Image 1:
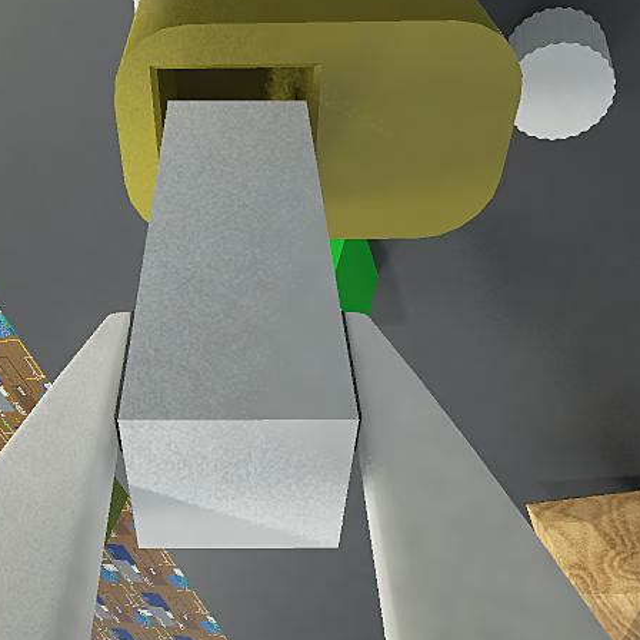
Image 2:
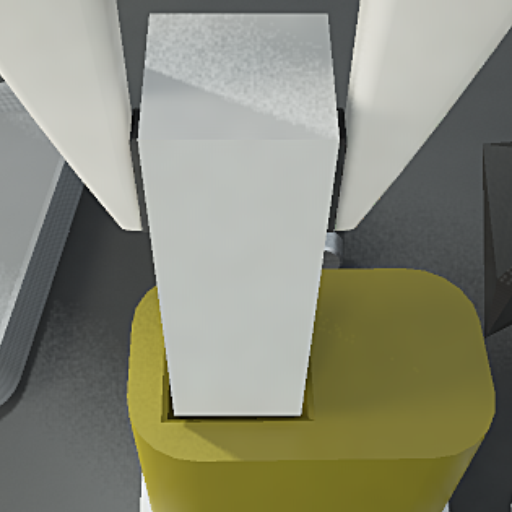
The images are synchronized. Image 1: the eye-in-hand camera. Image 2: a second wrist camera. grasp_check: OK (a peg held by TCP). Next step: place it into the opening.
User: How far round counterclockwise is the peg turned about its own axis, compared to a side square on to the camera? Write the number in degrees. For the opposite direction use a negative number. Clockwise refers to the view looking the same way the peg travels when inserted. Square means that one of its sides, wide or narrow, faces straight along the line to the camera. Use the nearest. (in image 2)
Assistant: 0
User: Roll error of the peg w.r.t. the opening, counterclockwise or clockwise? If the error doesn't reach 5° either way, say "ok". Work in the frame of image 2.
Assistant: ok
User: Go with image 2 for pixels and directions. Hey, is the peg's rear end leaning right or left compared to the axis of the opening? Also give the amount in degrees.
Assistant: 0°
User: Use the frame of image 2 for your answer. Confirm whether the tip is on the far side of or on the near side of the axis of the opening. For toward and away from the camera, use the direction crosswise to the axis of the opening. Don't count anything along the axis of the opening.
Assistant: near side
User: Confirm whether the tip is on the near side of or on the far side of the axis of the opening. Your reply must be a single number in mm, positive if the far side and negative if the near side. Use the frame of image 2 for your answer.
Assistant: -2.4
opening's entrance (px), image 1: (236, 140)
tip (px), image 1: (237, 160)
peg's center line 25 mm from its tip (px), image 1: (237, 256)
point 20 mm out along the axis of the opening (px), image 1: (236, 211)
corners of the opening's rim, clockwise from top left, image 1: (156, 71), (314, 69), (307, 201), (168, 203)
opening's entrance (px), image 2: (237, 356)
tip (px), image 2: (237, 361)
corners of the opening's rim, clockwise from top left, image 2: (171, 301), (300, 300), (308, 415), (167, 417)
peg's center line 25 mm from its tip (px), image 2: (237, 273)
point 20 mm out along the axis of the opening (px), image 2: (237, 289)
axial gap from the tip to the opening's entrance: 2.2 mm
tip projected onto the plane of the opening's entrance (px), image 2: (237, 367)
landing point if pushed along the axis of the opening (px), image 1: (237, 153)
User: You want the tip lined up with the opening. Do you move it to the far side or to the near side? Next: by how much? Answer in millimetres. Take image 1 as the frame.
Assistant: 2.4 mm to the near side
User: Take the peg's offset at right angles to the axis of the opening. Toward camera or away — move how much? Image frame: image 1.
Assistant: 2.4 mm toward the camera.
